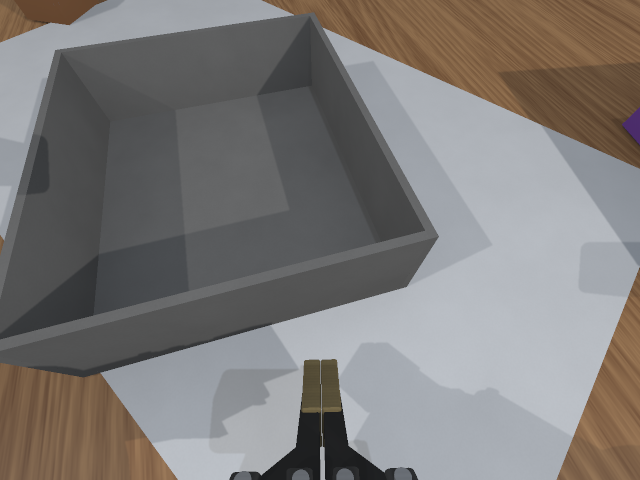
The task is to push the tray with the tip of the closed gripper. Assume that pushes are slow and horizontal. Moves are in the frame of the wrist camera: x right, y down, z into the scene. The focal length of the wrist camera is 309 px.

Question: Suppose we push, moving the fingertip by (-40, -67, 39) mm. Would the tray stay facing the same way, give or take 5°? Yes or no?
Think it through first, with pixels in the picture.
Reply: The push goes from (320, 377) to (245, 218).
In the picture, it goes mostly up.
The center of mass is at (224, 172). Projected to the push's height, it's at (222, 168).
The push's line passes through the center of mass.
Pushing up, through the center of mass, slides it with almost no turn.
Answer: Yes
